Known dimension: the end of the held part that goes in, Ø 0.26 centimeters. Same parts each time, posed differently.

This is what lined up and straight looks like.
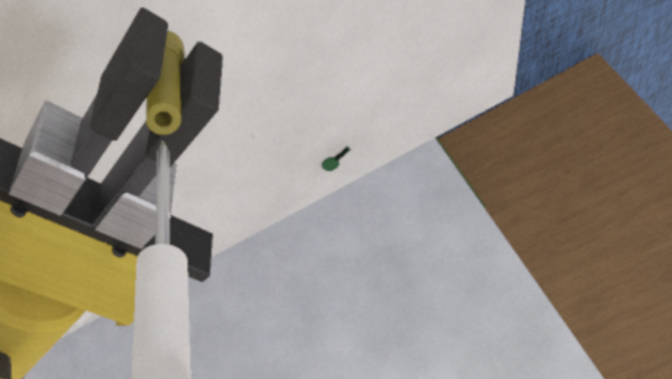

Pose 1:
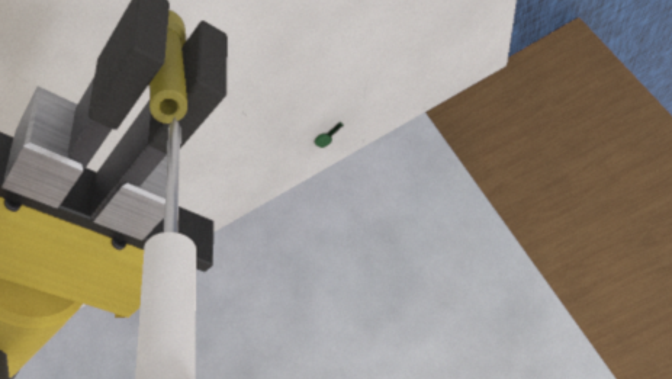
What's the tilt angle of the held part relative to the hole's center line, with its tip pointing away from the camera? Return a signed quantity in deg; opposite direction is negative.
-2
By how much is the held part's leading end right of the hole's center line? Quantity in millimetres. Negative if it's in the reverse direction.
1.2
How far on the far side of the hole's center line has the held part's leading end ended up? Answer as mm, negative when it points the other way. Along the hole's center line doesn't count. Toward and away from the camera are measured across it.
0.5
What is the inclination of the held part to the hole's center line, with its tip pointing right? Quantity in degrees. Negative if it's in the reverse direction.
4
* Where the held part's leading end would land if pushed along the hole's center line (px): x=174, y=109
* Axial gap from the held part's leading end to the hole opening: 2.9 mm
